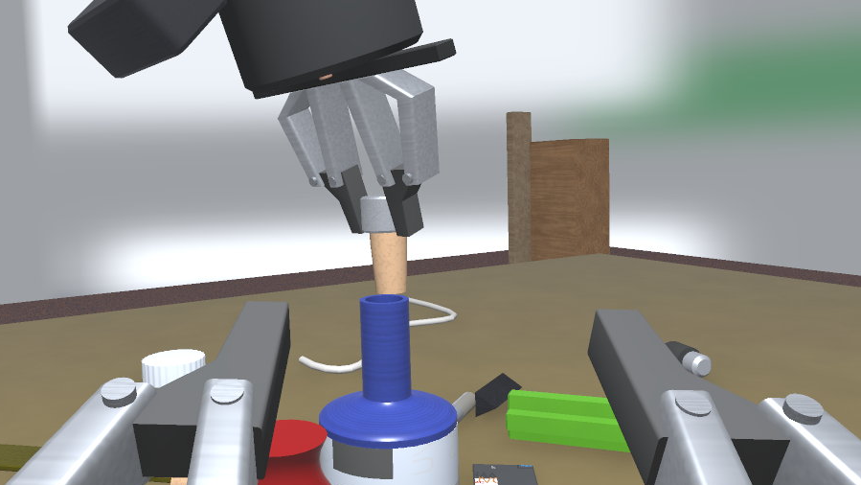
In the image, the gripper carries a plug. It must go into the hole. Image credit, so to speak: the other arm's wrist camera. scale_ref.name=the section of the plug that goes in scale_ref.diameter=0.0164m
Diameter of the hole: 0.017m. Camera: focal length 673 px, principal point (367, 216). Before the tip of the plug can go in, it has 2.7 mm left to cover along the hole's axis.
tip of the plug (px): (391, 291)
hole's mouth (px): (384, 298)
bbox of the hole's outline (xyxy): [365, 295, 403, 302]
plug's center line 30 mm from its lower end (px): (387, 224)
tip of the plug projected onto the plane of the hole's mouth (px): (391, 297)
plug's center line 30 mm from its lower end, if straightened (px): (389, 224)

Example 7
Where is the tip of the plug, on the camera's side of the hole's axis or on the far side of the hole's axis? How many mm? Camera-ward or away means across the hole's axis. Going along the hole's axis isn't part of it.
Can't tell exactly from this view: probably between 1.0 mm to the camera's side and 9.0 mm to the far side. I'd look again from closer, or from another side.

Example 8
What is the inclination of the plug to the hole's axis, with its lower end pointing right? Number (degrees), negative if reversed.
+2

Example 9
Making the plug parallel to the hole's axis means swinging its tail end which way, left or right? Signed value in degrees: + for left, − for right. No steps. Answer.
-2

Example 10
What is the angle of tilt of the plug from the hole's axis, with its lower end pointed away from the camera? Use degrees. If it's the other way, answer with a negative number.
0
